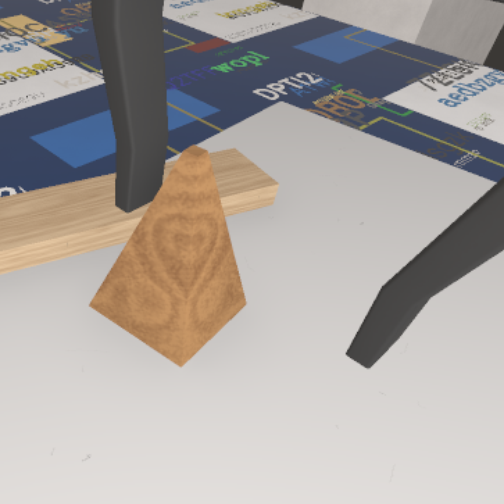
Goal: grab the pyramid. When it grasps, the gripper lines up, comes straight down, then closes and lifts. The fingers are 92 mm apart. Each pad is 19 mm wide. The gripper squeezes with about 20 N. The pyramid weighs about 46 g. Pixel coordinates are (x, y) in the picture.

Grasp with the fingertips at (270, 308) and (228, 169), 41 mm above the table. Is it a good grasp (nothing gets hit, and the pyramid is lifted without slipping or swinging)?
No.
